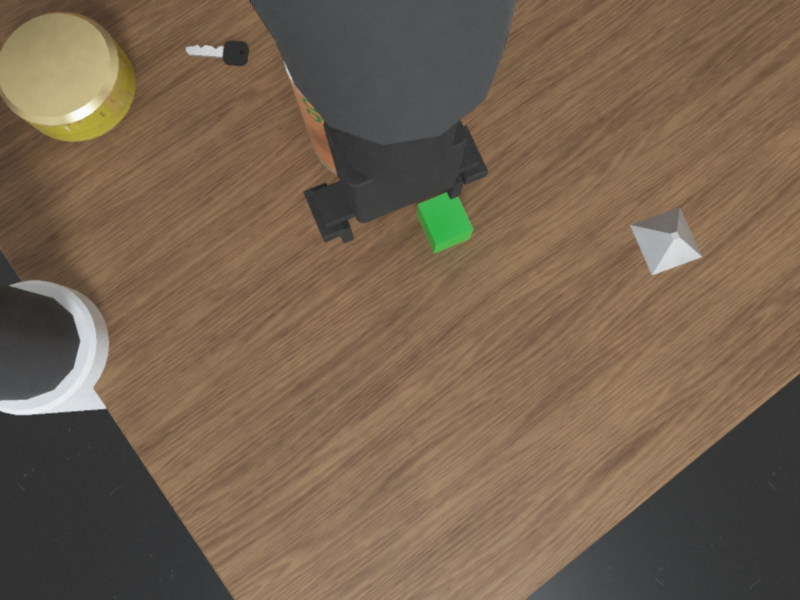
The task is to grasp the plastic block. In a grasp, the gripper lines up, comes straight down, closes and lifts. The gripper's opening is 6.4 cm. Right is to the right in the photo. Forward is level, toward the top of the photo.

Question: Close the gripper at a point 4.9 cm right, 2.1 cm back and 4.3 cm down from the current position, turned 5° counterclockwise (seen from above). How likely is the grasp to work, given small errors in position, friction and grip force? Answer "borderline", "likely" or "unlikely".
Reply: unlikely
